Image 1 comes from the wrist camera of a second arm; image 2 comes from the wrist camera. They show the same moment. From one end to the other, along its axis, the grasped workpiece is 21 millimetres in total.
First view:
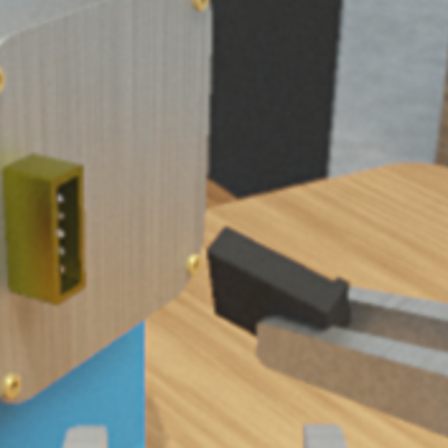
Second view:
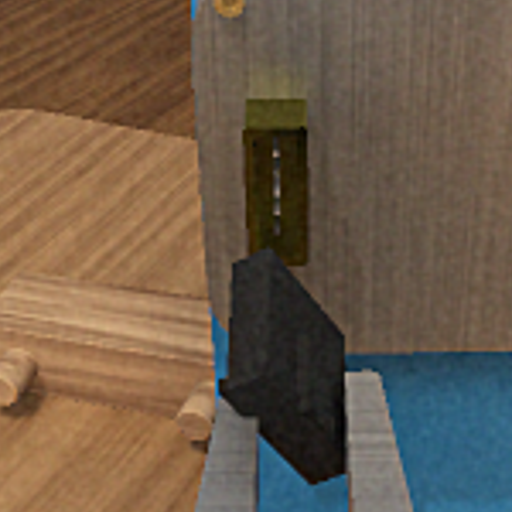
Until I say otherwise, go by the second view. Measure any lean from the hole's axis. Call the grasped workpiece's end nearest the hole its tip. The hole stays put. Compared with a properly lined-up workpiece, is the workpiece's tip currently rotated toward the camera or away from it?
The tip is rotated 12.8° toward the camera.

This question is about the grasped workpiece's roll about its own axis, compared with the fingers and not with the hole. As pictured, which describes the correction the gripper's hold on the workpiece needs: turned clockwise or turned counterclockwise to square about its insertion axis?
It needs to be turned clockwise.

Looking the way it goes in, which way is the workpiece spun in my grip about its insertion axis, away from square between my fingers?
Counterclockwise

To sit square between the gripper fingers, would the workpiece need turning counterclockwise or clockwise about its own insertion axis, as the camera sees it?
Clockwise

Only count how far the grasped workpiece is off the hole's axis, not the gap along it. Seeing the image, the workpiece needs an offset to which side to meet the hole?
The left

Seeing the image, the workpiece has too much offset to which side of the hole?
The right

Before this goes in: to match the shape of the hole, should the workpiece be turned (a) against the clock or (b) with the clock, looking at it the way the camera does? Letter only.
b

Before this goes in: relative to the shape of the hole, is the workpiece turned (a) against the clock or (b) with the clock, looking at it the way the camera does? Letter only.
a

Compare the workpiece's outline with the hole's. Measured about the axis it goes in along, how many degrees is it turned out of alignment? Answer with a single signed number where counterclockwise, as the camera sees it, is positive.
+30.9 degrees
